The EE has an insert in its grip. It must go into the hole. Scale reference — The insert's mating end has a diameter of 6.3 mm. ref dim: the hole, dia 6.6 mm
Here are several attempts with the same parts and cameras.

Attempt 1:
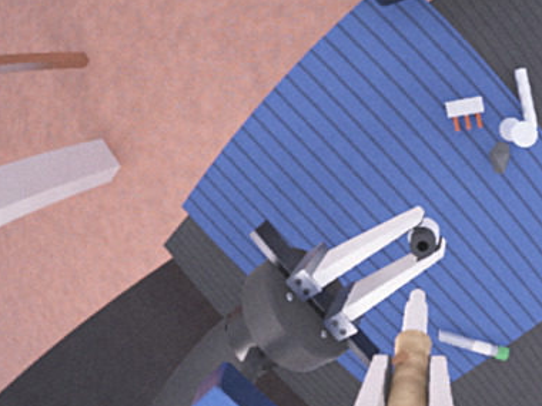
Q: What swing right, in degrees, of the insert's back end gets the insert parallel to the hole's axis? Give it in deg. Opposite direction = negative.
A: 0
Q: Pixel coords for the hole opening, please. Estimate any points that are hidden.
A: (422, 246)
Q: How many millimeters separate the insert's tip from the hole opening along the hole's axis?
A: 54.0 mm

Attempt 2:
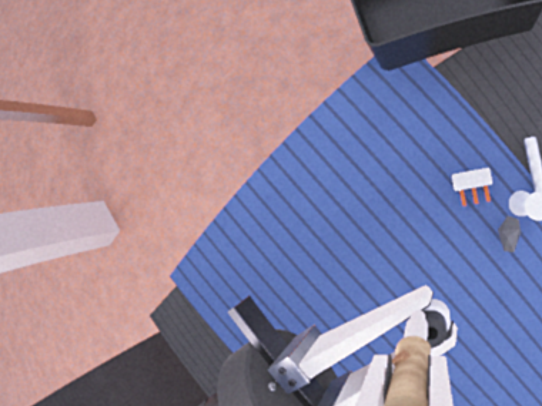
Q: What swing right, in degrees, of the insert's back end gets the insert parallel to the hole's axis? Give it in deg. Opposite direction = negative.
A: 0
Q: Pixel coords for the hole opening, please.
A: (431, 333)
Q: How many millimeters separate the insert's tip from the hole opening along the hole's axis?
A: 2.2 mm

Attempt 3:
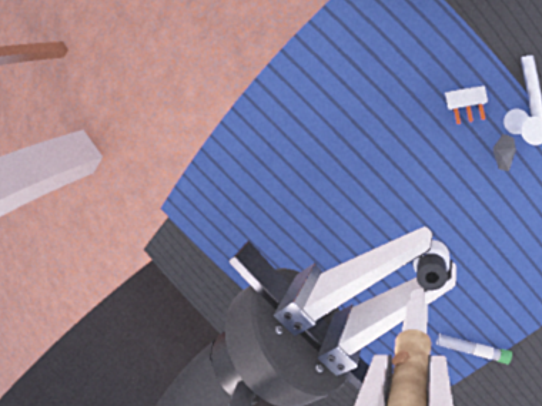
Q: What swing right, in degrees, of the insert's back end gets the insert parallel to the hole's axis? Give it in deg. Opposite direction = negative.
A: 2
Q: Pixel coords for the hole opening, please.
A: (432, 277)
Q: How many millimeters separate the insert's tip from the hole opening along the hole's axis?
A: 17.3 mm

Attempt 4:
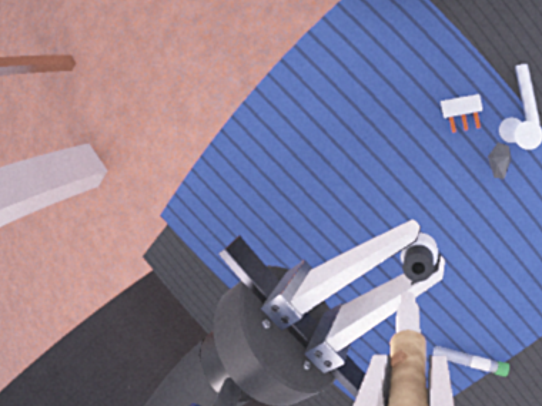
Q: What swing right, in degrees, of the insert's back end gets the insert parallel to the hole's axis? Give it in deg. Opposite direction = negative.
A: -3
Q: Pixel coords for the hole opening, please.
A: (418, 268)
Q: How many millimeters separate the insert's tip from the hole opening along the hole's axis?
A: 17.7 mm
